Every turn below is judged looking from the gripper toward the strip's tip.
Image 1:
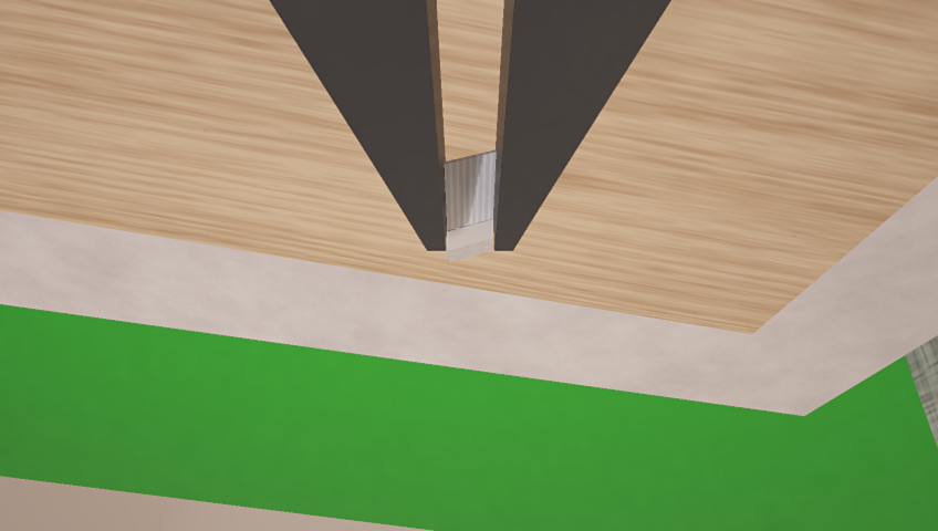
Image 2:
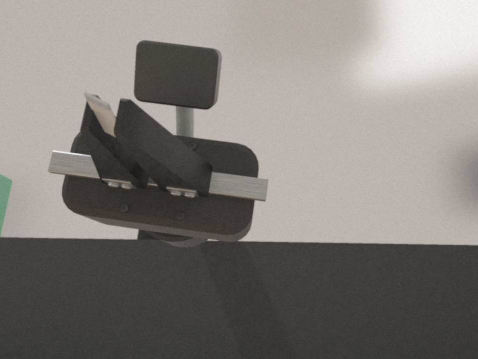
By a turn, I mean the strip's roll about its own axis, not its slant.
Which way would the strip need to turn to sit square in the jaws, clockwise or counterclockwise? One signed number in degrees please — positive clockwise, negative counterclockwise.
19.8

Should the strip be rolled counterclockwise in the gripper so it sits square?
No
